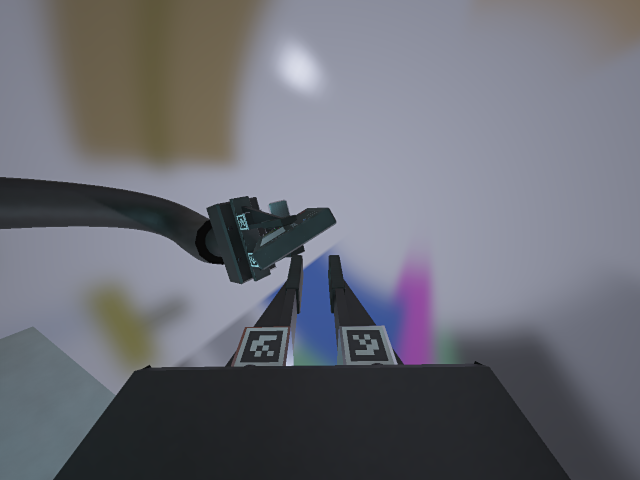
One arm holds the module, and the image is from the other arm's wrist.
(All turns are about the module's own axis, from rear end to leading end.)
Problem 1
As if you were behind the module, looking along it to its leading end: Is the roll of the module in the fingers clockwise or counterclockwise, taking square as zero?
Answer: Clockwise
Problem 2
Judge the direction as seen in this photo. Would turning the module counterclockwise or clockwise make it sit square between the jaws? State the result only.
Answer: Clockwise
